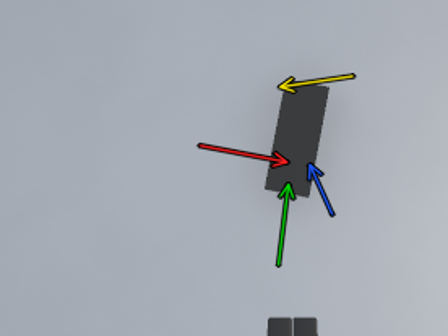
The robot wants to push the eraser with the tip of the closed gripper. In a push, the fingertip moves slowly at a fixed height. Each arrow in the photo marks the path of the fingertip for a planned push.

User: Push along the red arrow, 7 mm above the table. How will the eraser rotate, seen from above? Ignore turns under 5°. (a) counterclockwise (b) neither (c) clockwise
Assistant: a
